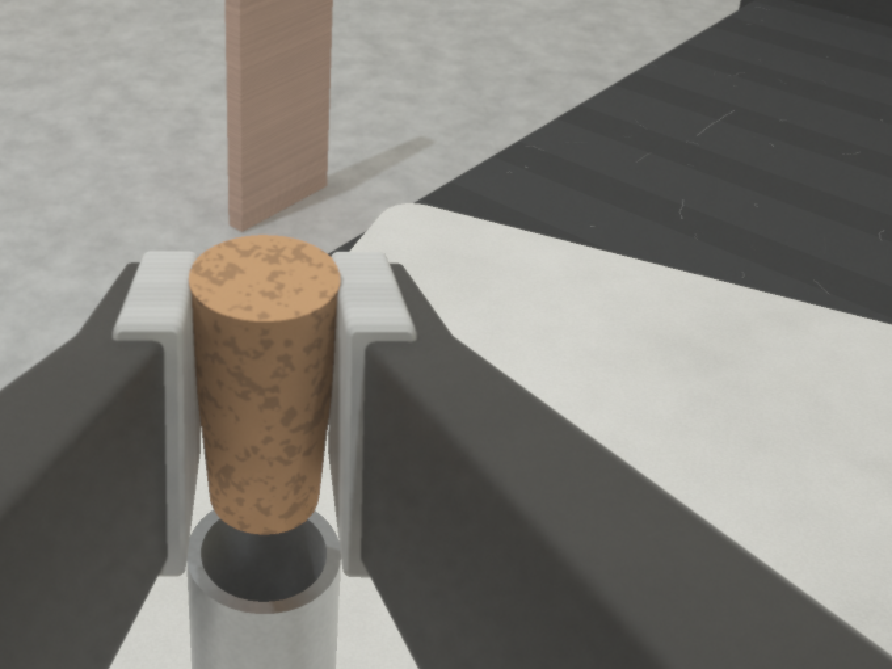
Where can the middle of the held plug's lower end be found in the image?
(264, 492)
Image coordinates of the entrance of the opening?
(263, 551)
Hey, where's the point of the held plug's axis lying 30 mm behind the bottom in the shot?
(264, 288)
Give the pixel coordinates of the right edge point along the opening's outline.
(326, 551)
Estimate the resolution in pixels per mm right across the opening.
8.0
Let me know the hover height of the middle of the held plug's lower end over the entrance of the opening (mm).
11.0 mm
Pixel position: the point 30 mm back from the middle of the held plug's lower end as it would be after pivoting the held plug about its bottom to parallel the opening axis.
(264, 288)
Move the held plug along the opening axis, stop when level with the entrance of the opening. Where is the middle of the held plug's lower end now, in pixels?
(264, 557)
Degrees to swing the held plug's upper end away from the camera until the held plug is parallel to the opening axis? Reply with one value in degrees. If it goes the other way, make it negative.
0
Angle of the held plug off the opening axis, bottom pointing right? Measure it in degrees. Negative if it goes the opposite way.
0
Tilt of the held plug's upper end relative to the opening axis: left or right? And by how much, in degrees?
0°
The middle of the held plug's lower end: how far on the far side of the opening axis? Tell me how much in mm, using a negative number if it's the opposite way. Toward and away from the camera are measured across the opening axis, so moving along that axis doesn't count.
-1.0
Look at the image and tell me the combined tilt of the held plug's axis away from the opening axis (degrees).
0°
